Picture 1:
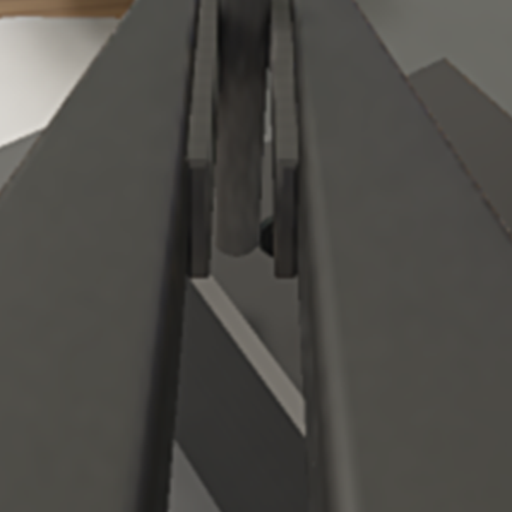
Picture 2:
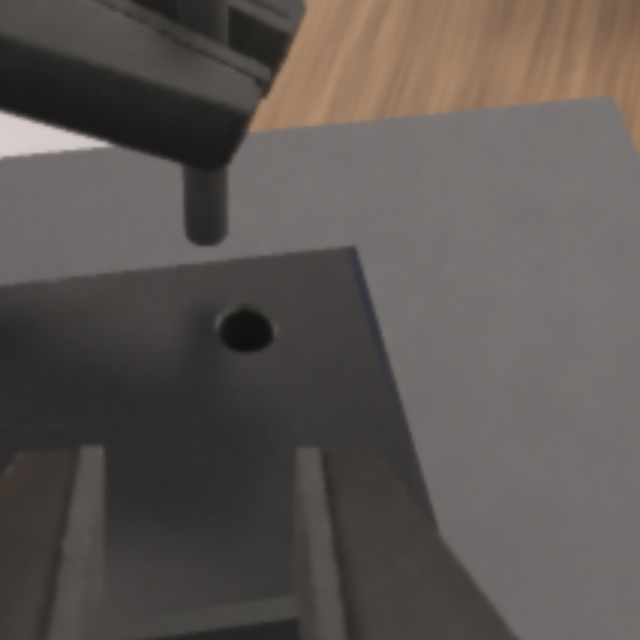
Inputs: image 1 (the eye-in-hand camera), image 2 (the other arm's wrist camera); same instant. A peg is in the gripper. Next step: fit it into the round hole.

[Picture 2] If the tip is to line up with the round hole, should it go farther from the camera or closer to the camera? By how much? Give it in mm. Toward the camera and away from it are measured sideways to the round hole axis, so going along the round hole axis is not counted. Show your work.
Picture 2: tip at (206, 232), round hole at (246, 328)
Picture 1: tip at (236, 242), round hole at (286, 235)
Let g be the gap along the axis, d the offset away from picture 2's camera, and s the offset to the right in picture 2
s ≈ -4.6 mm
In picture 2 it looks 9.5 mm out along the axis: 0.62 g + 0.78 d + 0.02 s = 9.5
In picture 1 it looks -0.5 mm out along the axis: 0.66 g - 0.25 d + 0.71 s = -0.5
Solving: g = 6.8 mm, d = 6.9 mm
So: closer, 6.9 mm
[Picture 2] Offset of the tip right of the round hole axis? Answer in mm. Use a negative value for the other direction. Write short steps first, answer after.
Tip at (206, 232), round hole at (246, 328)
Gap along the axis ≈ 6.7 mm
Pushed straight in, it lands at (204, 275)
Its miss has a component of 43.7 px left
Scale that way ≈ 9.59 px/mm
Offset = 43.7 / 9.59 = 4.6 mm
So: -4.6
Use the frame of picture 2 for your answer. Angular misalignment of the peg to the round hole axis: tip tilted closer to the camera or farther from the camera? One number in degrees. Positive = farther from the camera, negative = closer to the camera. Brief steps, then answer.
Tip at (206, 232)
30 mm back along its center line: (203, 23)
If it were straight, that would be at (214, 9)
The difference has a component of 13.8 px closer to the camera
At about 7.53 px/mm, that's 13.8 / 7.53 = 1.8 mm
Its rear end leans asin(1.8 / 30) = 3° that way, so its tip points farther from the camera
So: 3
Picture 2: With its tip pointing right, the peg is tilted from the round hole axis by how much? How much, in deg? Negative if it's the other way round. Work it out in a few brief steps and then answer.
Tip at (206, 232)
30 mm back along its center line: (203, 23)
If it were straight, that would be at (214, 9)
The difference has a component of 10.1 px left
At about 11.26 px/mm, that's 10.1 / 11.26 = 0.9 mm
Its rear end leans asin(0.9 / 30) = 2° that way, so its tip points right
So: 2
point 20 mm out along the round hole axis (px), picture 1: (282, 95)
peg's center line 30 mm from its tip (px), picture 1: (245, 8)
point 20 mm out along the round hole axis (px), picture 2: (254, 196)
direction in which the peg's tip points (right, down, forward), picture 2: [-0.01, 0.59, 0.81]
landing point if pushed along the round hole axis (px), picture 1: (238, 287)
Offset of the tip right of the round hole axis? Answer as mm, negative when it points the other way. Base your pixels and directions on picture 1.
-5.2
